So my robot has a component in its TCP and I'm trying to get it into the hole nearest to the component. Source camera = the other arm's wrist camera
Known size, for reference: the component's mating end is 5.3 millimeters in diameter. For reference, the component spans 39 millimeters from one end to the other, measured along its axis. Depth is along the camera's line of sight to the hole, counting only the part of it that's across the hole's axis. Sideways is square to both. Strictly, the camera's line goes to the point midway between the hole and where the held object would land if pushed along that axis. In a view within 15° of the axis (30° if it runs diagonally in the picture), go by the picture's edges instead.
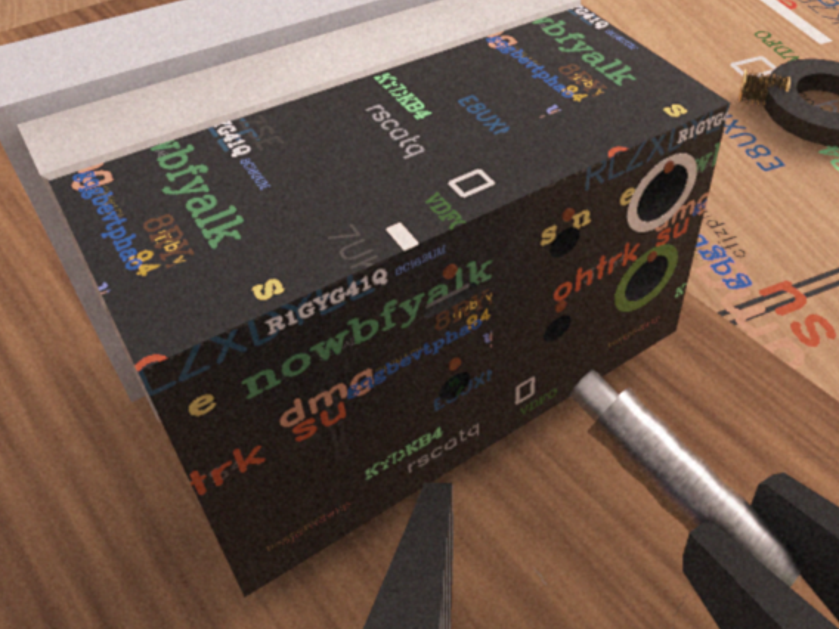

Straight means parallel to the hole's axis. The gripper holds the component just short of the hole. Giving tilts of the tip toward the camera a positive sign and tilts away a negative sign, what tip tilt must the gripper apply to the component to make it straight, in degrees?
-20°

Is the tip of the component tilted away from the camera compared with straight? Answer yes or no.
no

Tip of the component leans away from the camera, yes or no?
No

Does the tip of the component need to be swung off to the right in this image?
Yes.

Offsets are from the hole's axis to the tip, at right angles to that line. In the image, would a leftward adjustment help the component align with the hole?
No

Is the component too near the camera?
Yes

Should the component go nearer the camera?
No

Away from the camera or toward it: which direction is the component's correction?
Away from the camera.
